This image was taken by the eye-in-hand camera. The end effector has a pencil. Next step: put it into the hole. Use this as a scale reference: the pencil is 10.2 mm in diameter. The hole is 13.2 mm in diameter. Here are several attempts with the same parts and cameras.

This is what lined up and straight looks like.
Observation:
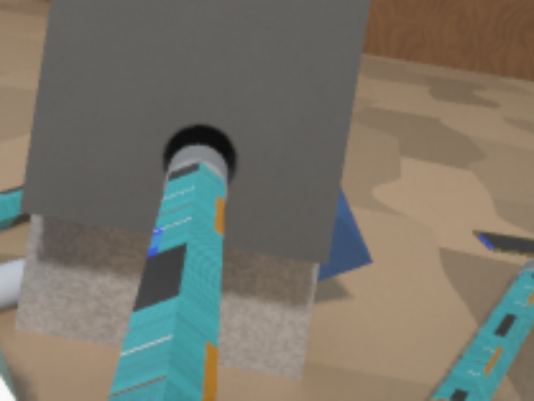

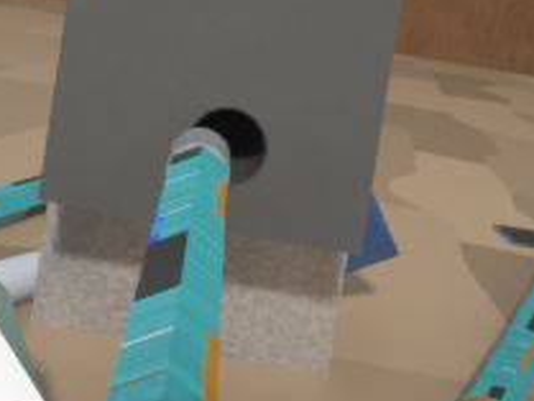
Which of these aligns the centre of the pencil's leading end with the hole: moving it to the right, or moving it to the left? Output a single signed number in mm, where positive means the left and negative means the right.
-4.6
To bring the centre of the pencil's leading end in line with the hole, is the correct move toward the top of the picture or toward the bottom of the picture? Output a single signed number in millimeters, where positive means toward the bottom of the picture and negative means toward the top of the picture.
-1.4
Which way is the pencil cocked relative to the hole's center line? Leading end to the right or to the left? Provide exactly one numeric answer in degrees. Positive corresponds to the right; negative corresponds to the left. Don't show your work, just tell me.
0.1
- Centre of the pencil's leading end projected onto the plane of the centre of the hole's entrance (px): [200, 155]

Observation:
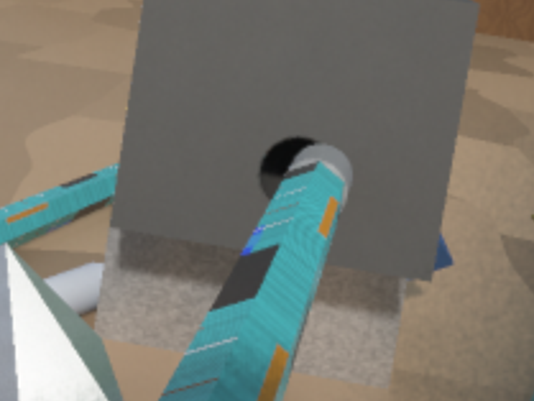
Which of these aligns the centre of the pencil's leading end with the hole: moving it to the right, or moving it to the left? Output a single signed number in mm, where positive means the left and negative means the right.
3.8
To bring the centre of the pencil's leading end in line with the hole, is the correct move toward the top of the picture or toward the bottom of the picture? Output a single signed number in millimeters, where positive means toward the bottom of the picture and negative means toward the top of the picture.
1.7
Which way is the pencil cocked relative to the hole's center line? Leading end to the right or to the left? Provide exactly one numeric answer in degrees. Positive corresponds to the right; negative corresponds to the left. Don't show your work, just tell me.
9.0
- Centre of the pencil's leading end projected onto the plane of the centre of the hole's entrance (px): [320, 167]
